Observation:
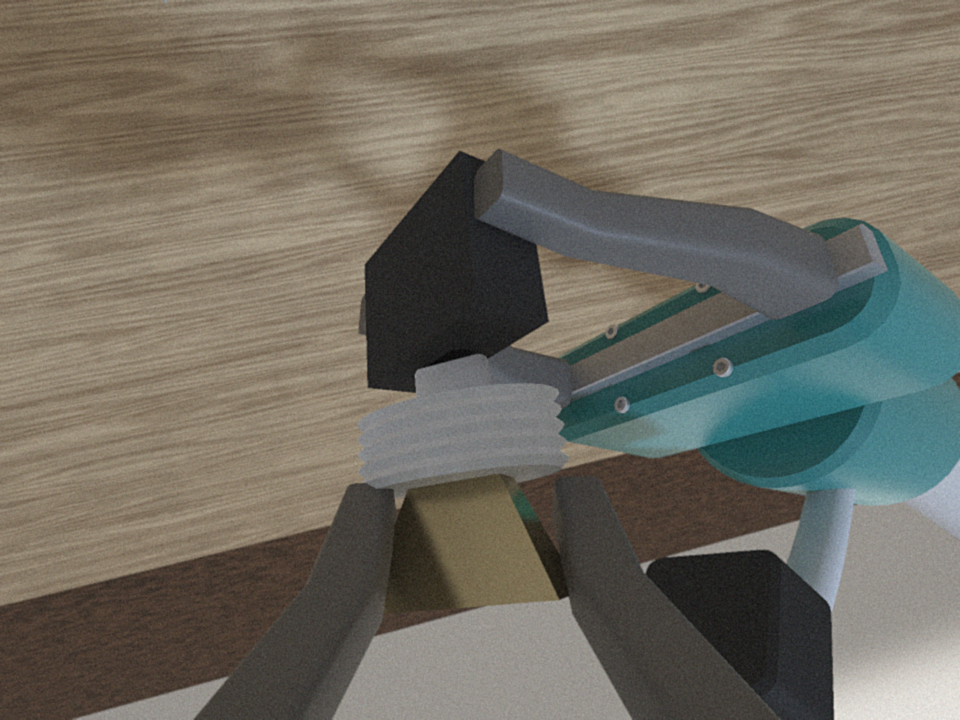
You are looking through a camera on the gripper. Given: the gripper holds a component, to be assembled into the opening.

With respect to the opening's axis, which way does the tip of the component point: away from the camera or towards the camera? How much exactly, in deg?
0.0°
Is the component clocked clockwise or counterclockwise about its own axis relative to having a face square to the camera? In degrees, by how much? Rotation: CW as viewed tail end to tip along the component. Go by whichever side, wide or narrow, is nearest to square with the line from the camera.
counterclockwise, 25.4°
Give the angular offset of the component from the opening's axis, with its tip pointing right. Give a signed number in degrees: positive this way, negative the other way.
0.0
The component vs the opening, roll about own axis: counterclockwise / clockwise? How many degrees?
clockwise, 31.2°
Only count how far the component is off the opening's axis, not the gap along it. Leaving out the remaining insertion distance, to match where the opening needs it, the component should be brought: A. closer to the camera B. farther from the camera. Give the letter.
B
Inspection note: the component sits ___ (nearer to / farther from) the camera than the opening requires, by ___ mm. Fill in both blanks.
Nearer to, 4.7 mm
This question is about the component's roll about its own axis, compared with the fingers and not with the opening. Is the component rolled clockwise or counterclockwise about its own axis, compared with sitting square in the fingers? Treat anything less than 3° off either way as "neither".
counterclockwise
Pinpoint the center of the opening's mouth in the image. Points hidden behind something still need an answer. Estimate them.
[443, 365]
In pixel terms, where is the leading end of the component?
[450, 364]
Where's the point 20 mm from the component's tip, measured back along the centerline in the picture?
[459, 464]
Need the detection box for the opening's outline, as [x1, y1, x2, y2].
[415, 348, 473, 379]
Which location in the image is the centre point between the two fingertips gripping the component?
[474, 503]
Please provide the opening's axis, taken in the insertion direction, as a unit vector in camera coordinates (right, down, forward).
[-0.10, -0.93, 0.36]
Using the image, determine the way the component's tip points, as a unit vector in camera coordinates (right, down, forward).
[-0.10, -0.93, 0.36]
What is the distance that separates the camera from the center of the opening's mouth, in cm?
11.0 cm
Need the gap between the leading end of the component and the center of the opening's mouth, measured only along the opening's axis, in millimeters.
1.8 mm
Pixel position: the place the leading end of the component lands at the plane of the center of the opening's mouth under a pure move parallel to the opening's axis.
[449, 356]
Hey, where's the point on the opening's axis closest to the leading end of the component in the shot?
[443, 373]
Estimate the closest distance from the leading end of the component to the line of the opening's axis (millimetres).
4.9 mm
